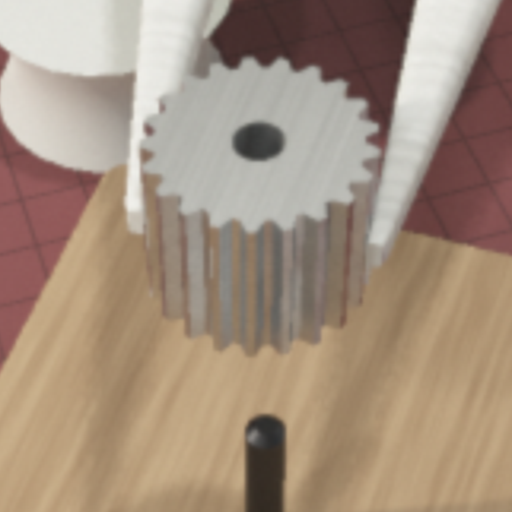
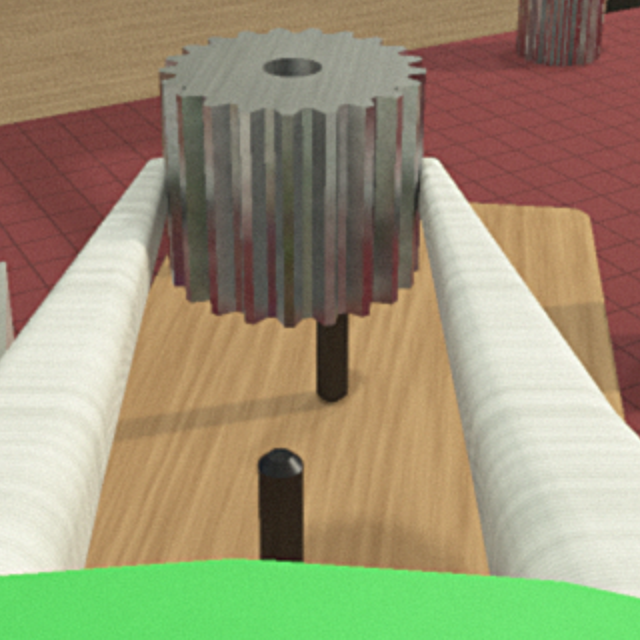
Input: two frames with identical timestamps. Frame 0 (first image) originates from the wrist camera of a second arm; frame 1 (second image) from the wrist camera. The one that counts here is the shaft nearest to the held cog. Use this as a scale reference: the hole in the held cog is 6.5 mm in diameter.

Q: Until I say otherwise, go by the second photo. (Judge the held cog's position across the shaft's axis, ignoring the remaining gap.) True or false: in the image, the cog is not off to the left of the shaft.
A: True
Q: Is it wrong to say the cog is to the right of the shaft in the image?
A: No
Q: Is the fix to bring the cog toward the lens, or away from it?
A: Away from the lens, 3.9 mm.
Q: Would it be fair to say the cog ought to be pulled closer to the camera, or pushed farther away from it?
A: pushed
